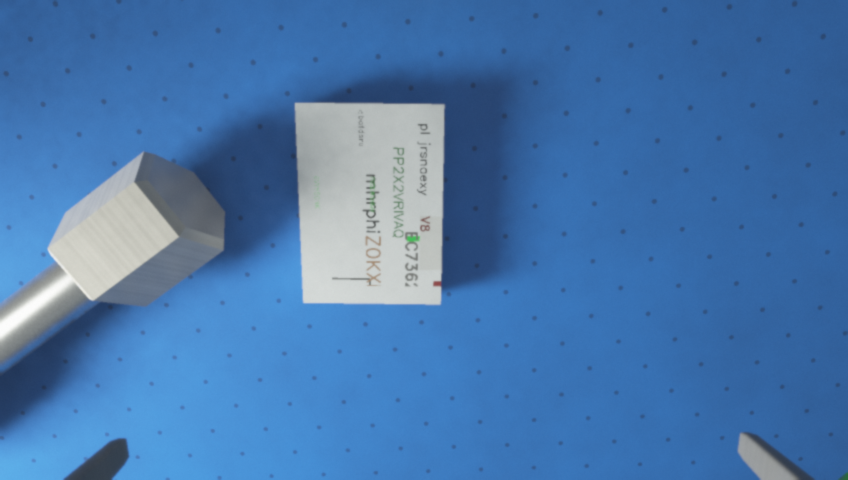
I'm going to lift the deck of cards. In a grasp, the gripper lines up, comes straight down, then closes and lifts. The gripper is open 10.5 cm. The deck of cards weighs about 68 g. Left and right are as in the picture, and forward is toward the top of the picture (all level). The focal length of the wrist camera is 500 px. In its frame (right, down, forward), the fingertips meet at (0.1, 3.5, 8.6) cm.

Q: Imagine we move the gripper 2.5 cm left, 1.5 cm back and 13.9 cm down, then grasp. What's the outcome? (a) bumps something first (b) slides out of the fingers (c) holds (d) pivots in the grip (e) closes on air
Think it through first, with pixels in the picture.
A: Open fingertips: (258, 287) and (491, 284)
Their height above the table: 0.9 cm
Way in: clear.
The fingers overlap it by 0.8 cm from their tips.
Width at the pads: 5.9 cm
Once gripped, the pads press on it head-on.
Weight: about 68 g
Center of mass: (372, 204), 3.6 cm horizontally from the middle of where it's gripped
The pads can hold that.
Answer: c
